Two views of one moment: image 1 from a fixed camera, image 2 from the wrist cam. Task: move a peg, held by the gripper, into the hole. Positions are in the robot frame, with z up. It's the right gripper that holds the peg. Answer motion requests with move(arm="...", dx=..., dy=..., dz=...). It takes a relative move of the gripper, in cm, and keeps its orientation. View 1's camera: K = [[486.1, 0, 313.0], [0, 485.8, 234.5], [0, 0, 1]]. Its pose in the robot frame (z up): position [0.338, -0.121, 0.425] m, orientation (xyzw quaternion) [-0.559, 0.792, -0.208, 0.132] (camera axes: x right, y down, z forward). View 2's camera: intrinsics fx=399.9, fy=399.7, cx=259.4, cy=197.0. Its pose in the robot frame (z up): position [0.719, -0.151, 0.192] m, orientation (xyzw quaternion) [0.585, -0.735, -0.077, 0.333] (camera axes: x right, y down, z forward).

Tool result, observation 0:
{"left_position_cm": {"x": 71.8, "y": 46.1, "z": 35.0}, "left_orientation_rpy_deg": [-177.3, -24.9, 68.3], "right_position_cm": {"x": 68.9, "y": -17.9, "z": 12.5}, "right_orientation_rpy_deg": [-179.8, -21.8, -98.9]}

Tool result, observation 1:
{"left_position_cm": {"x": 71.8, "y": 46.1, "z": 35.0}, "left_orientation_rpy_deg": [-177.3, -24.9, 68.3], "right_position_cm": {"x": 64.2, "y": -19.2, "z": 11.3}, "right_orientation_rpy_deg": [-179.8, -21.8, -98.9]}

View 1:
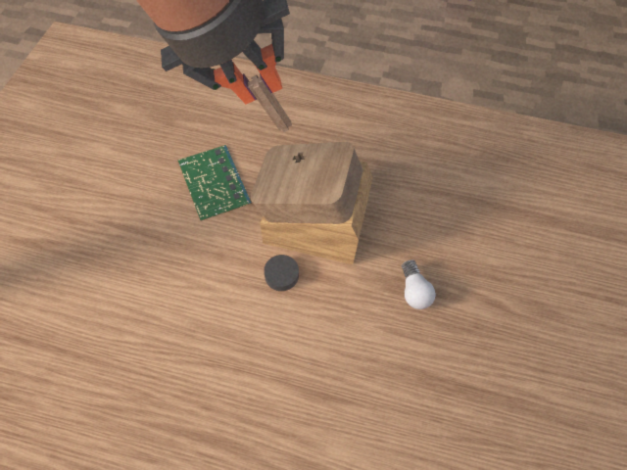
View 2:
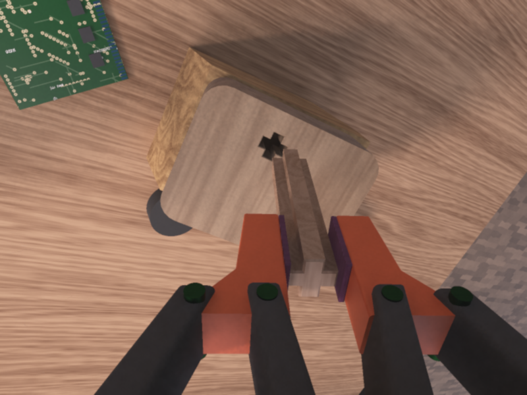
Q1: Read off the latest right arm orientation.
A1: [-179.8, -21.8, -98.9]
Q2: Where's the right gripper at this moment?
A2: {"x": 64.2, "y": -19.2, "z": 11.3}
